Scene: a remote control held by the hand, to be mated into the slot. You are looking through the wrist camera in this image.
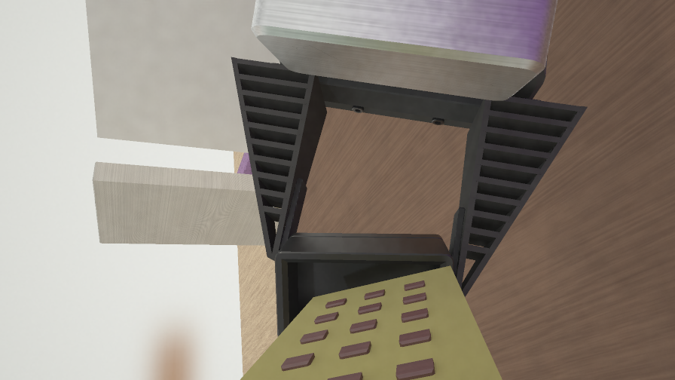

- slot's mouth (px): (362, 303)
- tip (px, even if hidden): (388, 312)
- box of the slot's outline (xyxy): [286, 263, 441, 342]
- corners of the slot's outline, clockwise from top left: (286, 263), (441, 266), (439, 342), (288, 337)
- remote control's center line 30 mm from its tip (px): (381, 353)
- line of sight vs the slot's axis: 24 degrees
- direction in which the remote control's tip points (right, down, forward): [0.17, -0.01, 0.99]
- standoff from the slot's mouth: 3 mm
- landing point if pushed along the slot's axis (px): (388, 307)
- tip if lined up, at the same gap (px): (362, 307)
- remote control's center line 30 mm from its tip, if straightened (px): (391, 372)

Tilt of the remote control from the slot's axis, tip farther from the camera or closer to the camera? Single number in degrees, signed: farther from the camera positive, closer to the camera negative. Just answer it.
8

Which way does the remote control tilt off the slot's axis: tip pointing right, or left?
right

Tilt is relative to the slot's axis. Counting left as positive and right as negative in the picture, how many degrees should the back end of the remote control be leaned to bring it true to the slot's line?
-5°

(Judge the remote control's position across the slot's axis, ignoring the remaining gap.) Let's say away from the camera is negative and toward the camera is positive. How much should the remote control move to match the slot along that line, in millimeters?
+1 mm

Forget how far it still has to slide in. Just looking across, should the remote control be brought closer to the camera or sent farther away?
closer

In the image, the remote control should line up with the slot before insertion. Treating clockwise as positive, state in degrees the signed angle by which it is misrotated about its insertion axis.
-15°

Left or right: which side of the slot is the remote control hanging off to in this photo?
right
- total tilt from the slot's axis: 9 degrees
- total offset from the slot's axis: 8 mm
